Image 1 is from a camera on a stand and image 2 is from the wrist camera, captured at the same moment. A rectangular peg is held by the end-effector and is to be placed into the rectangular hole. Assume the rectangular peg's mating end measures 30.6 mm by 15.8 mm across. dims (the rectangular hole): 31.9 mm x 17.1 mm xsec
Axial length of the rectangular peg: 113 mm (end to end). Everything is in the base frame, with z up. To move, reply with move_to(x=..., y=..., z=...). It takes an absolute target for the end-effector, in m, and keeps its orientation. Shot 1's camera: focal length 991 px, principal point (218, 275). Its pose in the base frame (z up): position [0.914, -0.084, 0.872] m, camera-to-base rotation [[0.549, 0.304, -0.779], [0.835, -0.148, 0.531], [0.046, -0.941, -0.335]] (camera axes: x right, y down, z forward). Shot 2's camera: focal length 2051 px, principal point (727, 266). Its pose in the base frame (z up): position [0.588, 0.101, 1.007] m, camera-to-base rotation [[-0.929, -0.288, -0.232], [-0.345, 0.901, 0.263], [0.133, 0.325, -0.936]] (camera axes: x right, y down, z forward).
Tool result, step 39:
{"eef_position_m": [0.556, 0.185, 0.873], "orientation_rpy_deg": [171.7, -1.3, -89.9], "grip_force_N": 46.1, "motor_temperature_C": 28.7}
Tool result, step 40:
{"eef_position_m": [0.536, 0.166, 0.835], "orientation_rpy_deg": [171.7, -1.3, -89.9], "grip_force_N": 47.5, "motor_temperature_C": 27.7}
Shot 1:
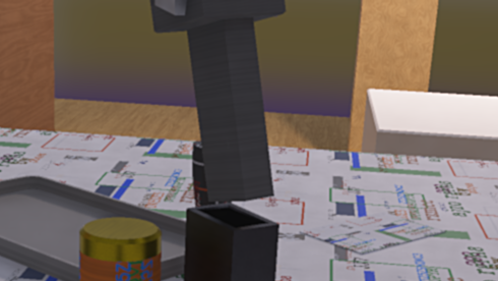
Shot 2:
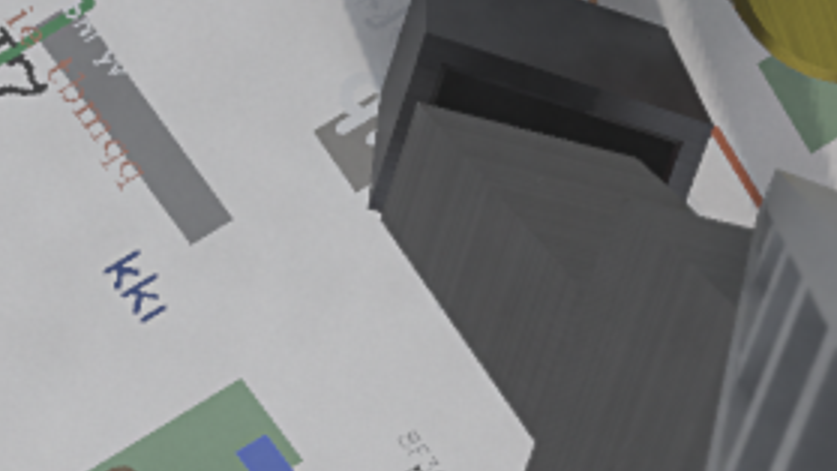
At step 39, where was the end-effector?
[0.556, 0.185, 0.873]
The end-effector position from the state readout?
[0.536, 0.166, 0.835]
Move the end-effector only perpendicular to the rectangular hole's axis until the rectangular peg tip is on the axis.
move_to(x=0.532, y=0.164, z=0.835)
